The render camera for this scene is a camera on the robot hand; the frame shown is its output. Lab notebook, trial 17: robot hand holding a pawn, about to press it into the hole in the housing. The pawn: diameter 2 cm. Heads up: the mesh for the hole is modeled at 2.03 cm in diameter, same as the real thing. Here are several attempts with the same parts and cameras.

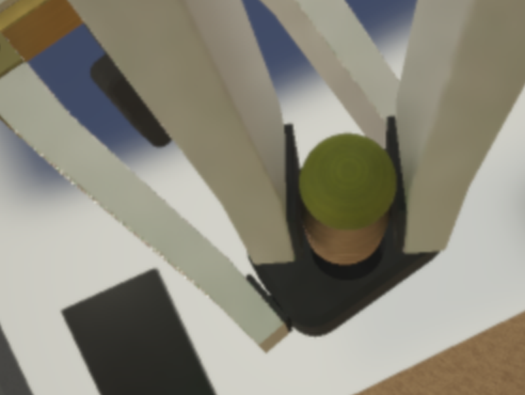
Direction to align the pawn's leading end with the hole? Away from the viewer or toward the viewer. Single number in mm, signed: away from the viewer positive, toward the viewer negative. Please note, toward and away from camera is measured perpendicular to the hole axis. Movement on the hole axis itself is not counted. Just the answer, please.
-1.6
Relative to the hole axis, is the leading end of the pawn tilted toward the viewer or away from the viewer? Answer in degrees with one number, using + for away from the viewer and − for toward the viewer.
10
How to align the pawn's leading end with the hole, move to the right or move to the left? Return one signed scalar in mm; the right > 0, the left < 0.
0.6

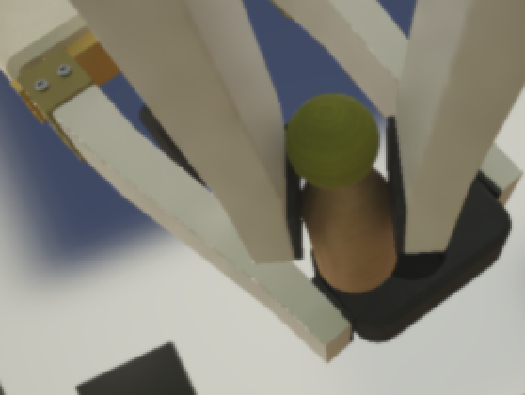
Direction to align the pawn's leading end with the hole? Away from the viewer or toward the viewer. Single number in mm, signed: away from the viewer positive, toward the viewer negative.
9.6
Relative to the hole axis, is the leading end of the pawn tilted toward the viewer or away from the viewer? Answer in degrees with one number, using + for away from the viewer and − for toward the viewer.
-4
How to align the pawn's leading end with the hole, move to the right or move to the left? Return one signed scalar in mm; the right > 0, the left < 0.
13.9
